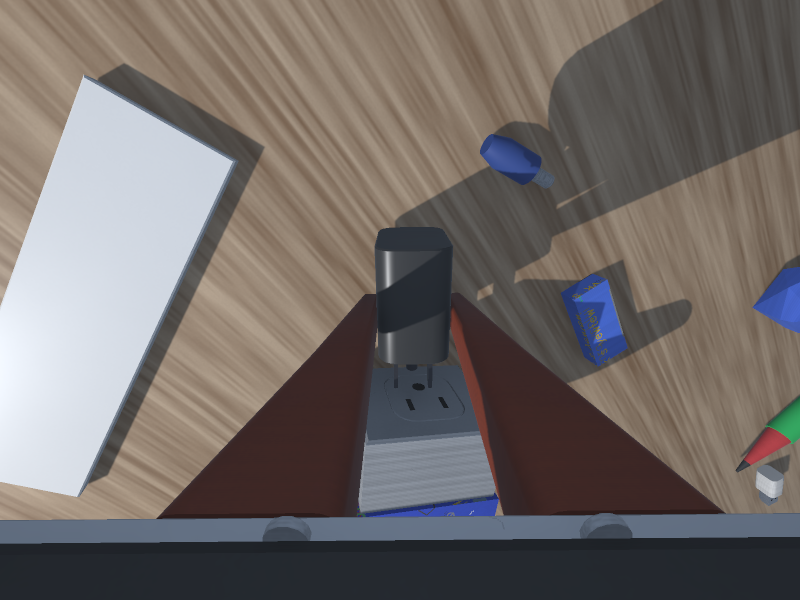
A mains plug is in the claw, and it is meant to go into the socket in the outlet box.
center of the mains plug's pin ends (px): (412,376)
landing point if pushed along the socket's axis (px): (411,383)
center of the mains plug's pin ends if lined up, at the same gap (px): (423,387)
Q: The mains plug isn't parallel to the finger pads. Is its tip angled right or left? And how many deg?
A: 0°
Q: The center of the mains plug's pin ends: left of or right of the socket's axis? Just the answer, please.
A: left
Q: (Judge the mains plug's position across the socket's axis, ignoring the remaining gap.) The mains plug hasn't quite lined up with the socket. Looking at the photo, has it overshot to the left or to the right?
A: It has overshot to the left.
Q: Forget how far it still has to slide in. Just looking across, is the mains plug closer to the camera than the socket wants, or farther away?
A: farther away
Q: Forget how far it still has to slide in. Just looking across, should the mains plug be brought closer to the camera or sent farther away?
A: closer
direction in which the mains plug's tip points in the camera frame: [0.02, 0.93, 0.37]
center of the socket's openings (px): (422,395)
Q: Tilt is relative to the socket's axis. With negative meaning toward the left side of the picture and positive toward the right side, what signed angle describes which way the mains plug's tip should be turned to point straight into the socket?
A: -6°
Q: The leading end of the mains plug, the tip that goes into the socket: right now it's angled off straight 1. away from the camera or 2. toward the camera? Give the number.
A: 1
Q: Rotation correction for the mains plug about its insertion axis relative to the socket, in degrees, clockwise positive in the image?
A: -13
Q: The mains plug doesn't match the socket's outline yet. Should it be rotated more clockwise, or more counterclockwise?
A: It should be rotated more counterclockwise.
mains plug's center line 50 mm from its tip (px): (412,252)
